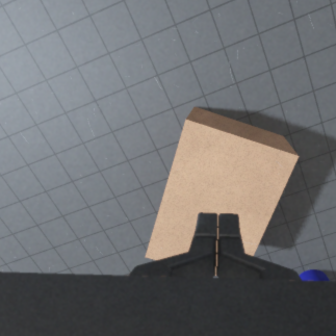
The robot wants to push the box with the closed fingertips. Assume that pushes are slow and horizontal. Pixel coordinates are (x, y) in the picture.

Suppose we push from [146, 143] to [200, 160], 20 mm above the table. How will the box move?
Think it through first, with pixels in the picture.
In the picture, it goes mostly right.
The center of mass is at [217, 193]. Projected to the push's height, it's at [217, 188].
The push's line passes above the center of mass.
Pushing right, above the center of mass, turns it clockwise.
Answer: It slides, and turns clockwise by about 25° (seen from above).
